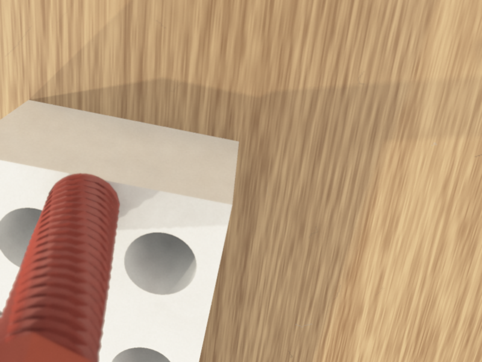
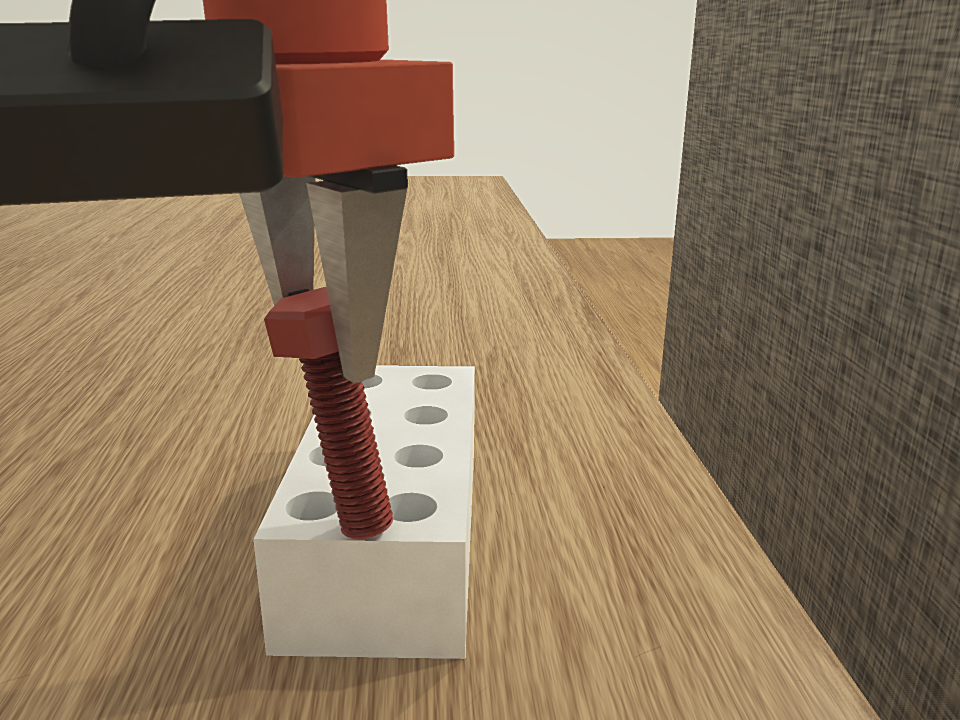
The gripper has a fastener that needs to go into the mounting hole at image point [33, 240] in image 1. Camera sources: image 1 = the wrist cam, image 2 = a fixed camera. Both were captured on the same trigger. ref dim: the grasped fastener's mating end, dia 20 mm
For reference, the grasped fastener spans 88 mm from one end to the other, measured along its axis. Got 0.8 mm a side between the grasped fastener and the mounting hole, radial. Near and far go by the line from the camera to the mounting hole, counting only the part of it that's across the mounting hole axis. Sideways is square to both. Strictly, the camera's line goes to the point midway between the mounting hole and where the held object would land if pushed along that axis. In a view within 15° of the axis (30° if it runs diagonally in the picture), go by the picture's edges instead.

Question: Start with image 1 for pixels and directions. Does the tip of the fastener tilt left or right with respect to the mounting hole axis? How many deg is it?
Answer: left, 9°
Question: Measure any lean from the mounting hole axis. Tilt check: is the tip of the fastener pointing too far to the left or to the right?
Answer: left
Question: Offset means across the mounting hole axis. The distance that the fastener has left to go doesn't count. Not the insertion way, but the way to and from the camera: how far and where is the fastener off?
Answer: 20.6 mm too close to the camera
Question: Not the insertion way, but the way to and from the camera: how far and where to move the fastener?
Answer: 20.6 mm farther from the camera
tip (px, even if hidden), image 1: (83,203)
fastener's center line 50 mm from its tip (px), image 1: (53,324)
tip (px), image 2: (367,525)
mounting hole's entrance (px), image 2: (409,506)
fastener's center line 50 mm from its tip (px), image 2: (338,402)
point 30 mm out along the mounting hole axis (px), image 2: (407,437)
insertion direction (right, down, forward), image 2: [-0.01, 0.93, 0.36]
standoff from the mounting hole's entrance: 1.7 mm
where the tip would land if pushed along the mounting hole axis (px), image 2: (368,529)
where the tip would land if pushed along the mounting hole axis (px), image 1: (85,200)
